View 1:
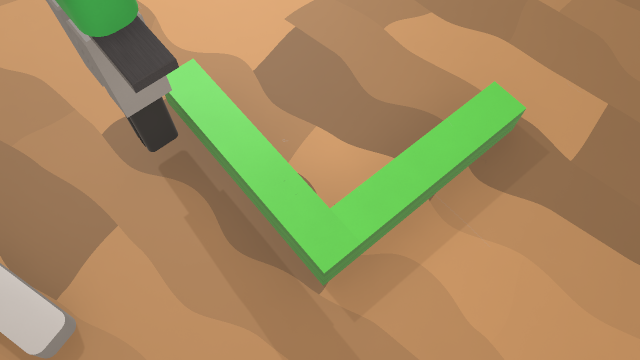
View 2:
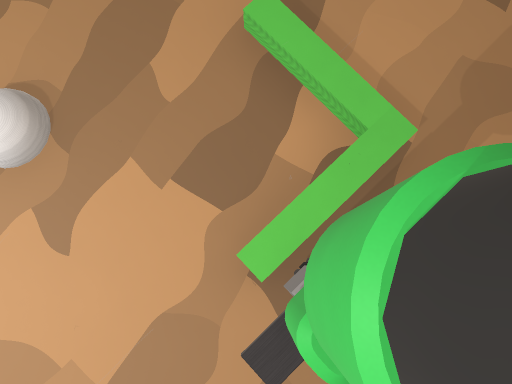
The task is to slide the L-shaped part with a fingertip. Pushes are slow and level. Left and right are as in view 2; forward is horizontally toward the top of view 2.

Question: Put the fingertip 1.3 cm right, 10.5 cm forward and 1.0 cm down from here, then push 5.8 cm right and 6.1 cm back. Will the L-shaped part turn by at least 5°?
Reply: No.
